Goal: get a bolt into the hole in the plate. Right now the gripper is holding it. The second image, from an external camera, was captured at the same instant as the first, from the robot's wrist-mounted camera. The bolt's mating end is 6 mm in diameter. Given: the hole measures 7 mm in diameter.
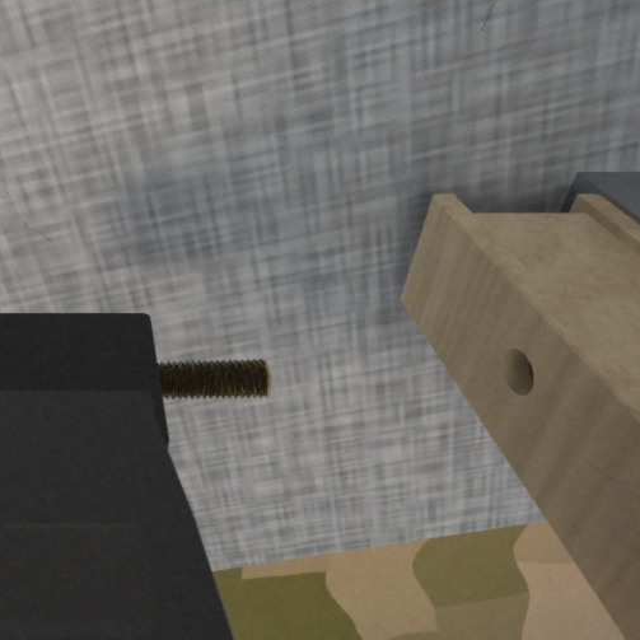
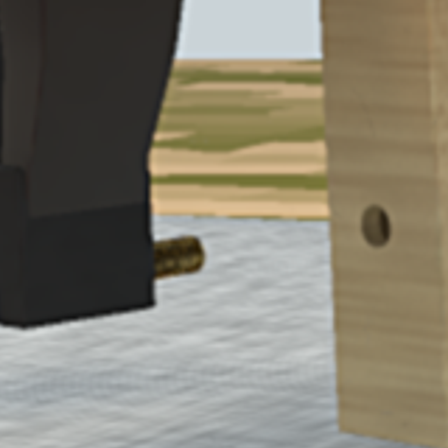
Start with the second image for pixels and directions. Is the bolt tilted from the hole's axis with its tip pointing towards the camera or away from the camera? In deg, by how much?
Away, 2.3 deg

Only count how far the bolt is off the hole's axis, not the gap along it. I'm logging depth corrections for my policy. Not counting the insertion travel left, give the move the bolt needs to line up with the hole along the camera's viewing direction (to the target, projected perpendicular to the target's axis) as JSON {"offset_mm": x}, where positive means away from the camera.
{"offset_mm": 1.2}

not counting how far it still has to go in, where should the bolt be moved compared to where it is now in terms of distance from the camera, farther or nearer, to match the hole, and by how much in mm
farther, 1.2 mm

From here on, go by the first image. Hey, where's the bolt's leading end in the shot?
(265, 378)

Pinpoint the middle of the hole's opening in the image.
(517, 372)

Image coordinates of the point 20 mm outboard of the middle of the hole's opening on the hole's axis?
(389, 371)

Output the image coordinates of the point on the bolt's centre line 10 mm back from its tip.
(201, 379)

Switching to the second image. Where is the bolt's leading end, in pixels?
(193, 254)

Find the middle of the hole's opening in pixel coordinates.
(375, 226)

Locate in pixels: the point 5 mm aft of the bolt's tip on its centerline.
(169, 258)

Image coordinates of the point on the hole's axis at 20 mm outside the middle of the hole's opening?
(282, 240)

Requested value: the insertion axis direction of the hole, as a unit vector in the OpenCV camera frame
[0.77, -0.03, 0.64]

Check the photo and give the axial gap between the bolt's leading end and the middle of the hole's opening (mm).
39.1 mm

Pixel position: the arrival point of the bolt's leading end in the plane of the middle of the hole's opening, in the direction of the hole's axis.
(380, 225)

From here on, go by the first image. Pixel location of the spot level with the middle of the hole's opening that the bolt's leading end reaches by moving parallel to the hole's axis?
(516, 378)

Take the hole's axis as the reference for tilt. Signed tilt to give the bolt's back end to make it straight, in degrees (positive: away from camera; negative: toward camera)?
-2.1°
